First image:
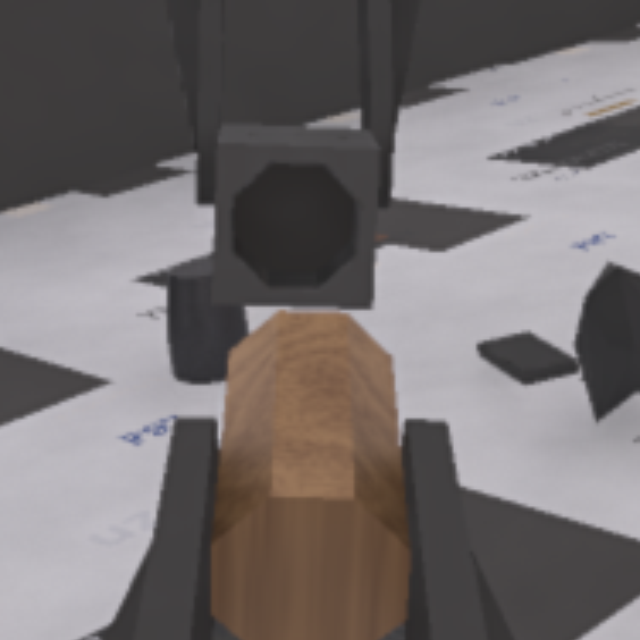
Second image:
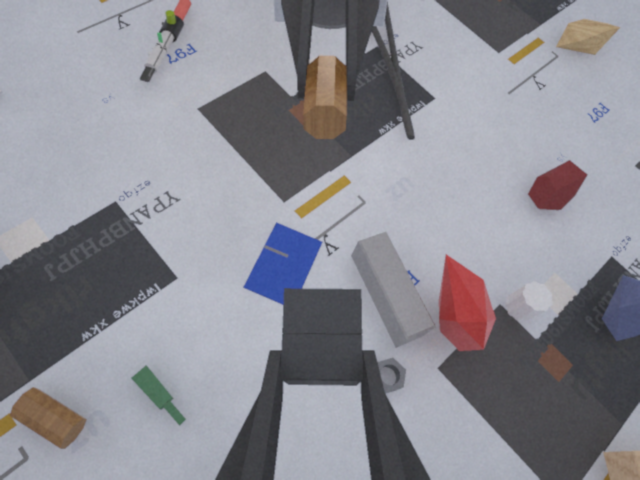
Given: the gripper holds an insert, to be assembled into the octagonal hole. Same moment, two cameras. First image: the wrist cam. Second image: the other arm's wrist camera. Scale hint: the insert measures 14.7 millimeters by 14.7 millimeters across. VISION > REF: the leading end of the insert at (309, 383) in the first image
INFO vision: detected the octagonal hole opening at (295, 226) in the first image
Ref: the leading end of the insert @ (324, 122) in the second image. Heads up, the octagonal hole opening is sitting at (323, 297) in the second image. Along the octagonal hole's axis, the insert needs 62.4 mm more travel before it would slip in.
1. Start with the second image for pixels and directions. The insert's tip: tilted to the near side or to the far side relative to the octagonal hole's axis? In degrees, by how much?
Near side, 16 deg

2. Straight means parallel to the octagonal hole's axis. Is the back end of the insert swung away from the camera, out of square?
Yes

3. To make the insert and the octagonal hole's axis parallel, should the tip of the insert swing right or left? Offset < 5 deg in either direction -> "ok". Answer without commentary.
ok

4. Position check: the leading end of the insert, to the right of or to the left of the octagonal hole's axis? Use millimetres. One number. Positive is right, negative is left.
-0.2

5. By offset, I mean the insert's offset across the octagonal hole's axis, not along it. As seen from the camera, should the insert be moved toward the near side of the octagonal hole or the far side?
near
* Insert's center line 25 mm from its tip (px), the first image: (309, 553)
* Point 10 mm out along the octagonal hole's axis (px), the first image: (297, 240)
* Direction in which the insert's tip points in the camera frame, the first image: [0.01, -0.33, 0.95]
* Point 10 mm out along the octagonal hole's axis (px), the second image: (323, 264)
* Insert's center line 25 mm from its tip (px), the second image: (326, 78)
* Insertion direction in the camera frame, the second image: [-0.01, 0.94, -0.35]
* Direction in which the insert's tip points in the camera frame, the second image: [-0.04, 0.81, -0.58]
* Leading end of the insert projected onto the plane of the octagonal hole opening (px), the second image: (322, 300)
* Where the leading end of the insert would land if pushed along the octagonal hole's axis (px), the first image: (296, 255)
